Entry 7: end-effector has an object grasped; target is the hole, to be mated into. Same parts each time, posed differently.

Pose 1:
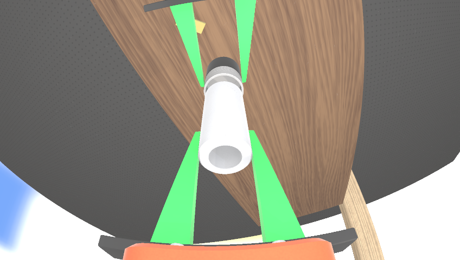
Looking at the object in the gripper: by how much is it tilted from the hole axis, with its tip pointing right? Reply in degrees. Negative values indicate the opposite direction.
0
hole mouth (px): [223, 91]
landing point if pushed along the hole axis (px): [223, 91]
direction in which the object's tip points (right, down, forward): [-0.04, -0.62, 0.78]

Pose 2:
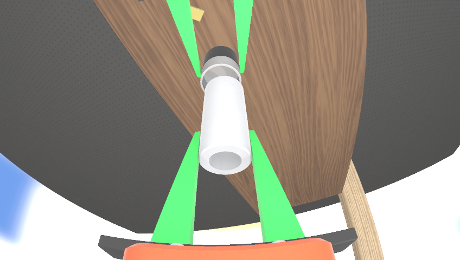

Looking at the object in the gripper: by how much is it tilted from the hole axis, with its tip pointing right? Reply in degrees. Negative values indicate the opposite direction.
0
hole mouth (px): [220, 82]
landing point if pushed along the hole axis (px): [224, 85]
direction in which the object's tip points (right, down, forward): [-0.03, -0.72, 0.69]

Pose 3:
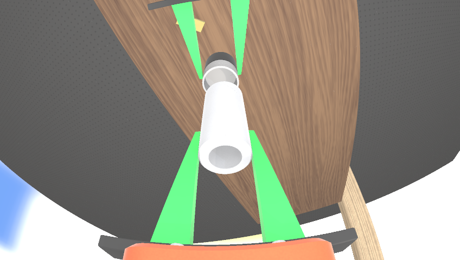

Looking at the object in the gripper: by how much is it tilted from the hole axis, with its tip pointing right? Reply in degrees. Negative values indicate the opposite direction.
0
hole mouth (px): [220, 83]
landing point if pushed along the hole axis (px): [223, 83]
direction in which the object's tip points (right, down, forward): [-0.04, -0.62, 0.78]

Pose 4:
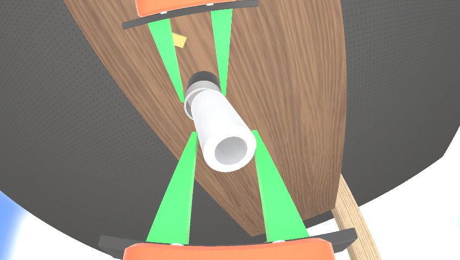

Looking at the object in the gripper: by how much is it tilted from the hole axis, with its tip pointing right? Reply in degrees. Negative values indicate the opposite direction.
-9
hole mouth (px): [203, 106]
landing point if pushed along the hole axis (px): [209, 103]
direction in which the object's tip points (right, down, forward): [-0.27, -0.46, 0.85]

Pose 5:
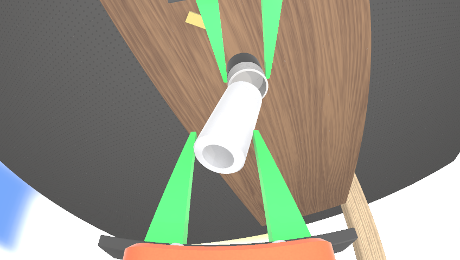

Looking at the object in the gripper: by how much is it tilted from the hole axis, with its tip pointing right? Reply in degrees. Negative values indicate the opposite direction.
17
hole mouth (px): [248, 87]
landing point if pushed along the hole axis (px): [241, 92]
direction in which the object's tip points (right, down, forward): [0.26, -0.61, 0.74]

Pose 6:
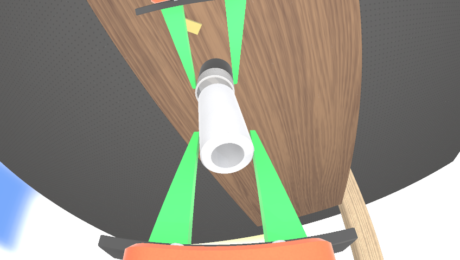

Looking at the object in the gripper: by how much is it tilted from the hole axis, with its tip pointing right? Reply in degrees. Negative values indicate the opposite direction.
-6
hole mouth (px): [214, 93]
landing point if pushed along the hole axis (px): [217, 93]
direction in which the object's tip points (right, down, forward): [-0.14, -0.58, 0.80]

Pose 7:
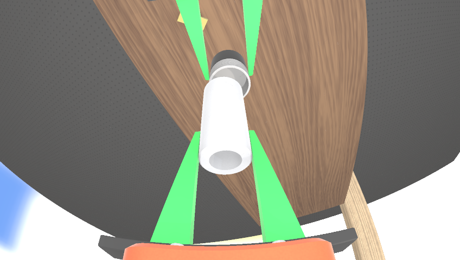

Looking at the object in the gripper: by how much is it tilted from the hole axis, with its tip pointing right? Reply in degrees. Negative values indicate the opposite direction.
0
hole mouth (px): [229, 85]
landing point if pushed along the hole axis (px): [223, 89]
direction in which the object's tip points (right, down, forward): [-0.04, -0.71, 0.71]

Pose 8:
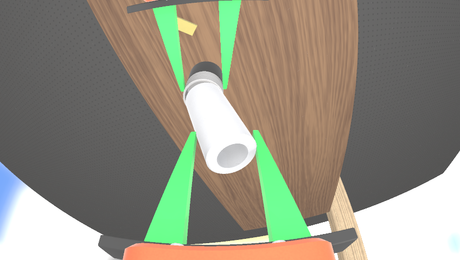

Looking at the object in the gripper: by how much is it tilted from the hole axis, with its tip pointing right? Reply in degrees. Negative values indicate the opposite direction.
-17
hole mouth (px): [203, 97]
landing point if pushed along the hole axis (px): [204, 95]
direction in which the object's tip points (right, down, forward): [-0.33, -0.59, 0.74]
